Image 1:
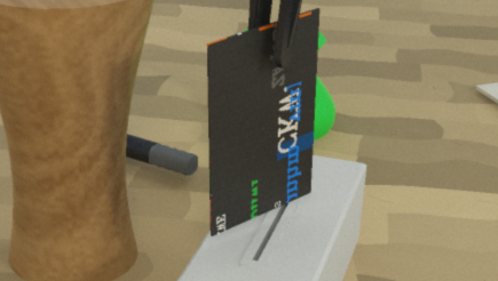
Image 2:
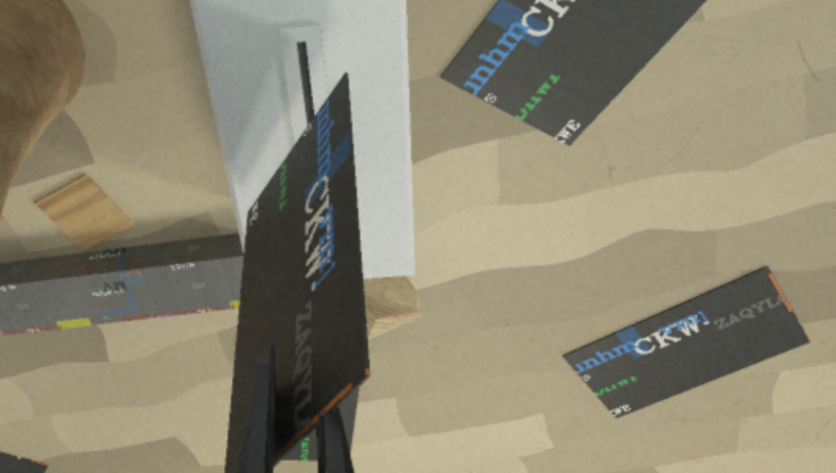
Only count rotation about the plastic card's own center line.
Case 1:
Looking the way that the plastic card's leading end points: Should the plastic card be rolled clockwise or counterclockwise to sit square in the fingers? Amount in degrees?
counterclockwise, 29°

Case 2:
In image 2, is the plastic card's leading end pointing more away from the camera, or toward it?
away

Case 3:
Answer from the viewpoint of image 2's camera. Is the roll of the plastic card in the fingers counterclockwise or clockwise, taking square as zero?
clockwise

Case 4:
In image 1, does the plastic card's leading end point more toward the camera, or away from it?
away

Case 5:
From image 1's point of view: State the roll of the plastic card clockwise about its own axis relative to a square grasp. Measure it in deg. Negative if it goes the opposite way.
29
